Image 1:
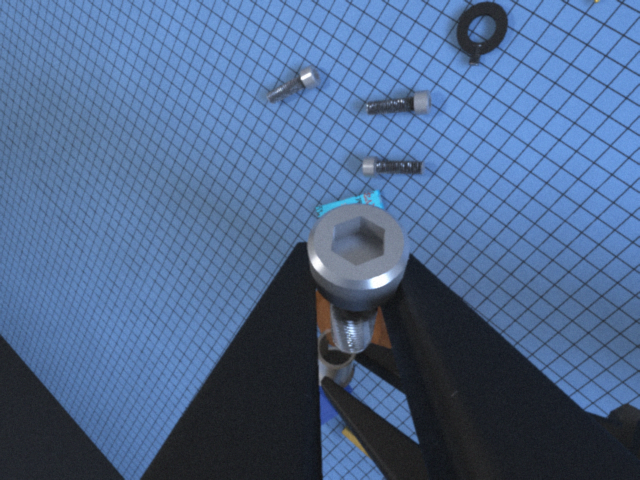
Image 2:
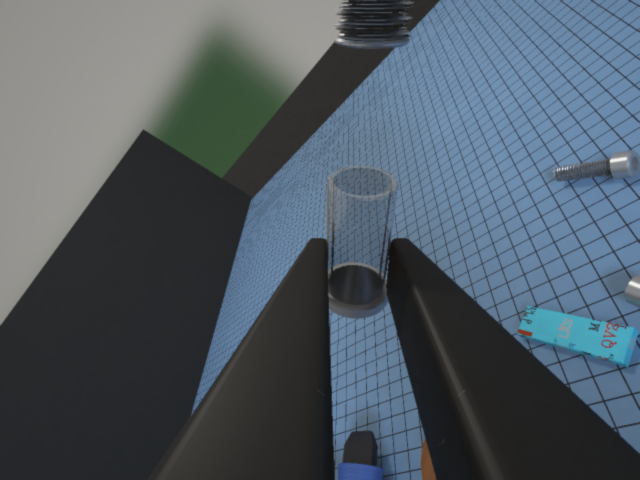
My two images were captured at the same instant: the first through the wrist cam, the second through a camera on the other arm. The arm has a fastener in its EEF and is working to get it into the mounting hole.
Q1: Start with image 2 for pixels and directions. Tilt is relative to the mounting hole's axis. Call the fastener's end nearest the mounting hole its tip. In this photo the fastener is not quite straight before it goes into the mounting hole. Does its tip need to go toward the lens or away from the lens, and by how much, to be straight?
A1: Away from the lens, 3°
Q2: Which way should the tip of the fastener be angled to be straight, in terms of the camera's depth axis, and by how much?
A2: Away from the camera, 3°
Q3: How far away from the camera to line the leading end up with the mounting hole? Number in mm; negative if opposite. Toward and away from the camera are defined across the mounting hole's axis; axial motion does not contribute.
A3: 5.1
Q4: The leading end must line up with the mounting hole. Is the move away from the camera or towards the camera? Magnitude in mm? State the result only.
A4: 5.1 mm away
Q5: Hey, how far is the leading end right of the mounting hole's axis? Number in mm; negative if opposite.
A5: -0.2
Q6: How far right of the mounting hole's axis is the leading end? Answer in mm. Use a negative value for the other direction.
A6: -0.2
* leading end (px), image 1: [351, 334]
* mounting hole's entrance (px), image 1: [336, 347]
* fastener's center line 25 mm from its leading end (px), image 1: [354, 298]
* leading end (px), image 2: [371, 43]
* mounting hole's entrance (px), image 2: [362, 180]
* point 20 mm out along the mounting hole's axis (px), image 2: [370, 79]
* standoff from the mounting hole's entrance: 26.7 mm
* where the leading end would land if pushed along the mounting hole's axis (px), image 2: [360, 193]
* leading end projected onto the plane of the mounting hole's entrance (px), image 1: [346, 358]
